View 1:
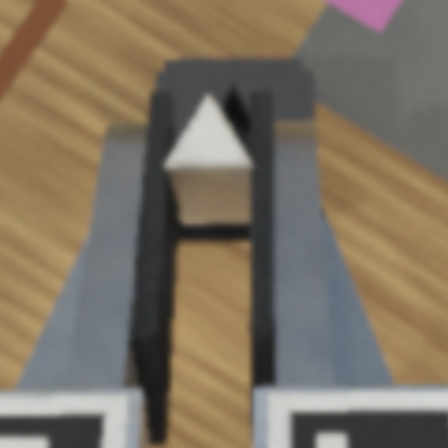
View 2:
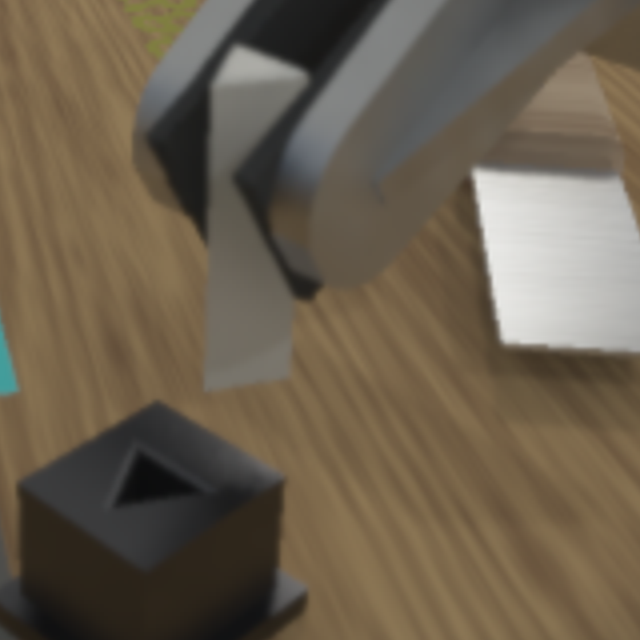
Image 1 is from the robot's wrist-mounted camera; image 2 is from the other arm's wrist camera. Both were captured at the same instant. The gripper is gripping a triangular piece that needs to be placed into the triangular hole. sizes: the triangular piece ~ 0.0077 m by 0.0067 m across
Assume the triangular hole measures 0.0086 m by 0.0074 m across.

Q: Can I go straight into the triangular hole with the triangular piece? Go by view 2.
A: No. Shift the triangular piece 7 mm left and 6 mm towards the camera. Then slide it straight in.
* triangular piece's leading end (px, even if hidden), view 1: (219, 203)
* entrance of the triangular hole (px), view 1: (232, 131)
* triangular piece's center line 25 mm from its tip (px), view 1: (210, 152)
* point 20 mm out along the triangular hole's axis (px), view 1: (227, 88)
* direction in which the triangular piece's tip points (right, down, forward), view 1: [-0.04, 0.26, 0.97]
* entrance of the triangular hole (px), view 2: (151, 478)
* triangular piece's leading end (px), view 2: (238, 373)
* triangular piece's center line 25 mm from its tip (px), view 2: (249, 116)
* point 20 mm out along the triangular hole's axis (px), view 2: (156, 280)
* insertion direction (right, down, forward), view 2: [-0.02, 0.88, 0.48]
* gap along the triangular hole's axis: 7 mm
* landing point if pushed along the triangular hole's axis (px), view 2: (235, 438)
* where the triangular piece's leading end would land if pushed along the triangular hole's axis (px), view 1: (221, 213)
